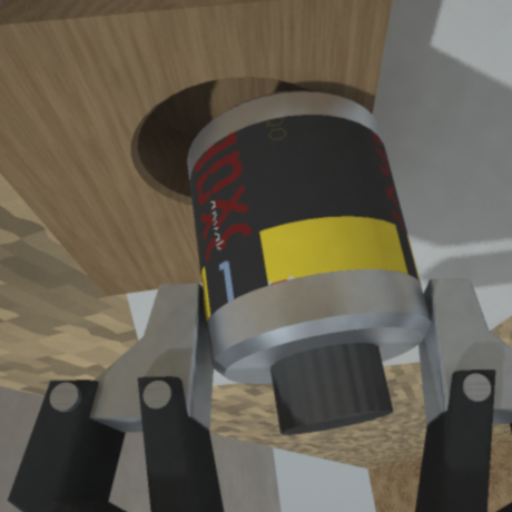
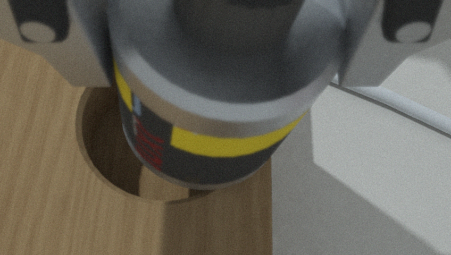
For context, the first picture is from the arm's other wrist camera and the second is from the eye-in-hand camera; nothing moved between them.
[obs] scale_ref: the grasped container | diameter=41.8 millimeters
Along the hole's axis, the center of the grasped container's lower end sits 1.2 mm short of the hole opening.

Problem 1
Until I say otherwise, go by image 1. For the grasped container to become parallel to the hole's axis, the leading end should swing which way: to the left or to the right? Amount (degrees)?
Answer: 1° right
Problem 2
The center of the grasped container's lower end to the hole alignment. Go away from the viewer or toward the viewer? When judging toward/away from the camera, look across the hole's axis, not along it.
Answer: away
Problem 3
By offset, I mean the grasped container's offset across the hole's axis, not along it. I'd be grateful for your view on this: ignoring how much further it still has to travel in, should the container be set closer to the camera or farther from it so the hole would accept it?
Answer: farther
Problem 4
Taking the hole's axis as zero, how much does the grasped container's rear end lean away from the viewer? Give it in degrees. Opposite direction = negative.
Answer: 3
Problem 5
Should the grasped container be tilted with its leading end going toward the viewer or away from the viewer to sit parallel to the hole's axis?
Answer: away
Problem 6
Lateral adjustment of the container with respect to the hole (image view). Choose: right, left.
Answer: Left
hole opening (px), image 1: x=241, y=154
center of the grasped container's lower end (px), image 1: x=284, y=149
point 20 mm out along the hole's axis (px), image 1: x=252, y=234
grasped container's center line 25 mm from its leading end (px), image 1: x=304, y=253
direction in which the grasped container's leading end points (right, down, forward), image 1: [-0.19, -0.92, 0.34]
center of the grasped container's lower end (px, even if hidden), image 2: x=202, y=115
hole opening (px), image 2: x=166, y=119
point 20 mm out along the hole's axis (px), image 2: x=168, y=79
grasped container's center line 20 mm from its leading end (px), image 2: x=212, y=79
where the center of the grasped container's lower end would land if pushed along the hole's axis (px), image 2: x=201, y=117
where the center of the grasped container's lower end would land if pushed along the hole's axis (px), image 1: x=283, y=145
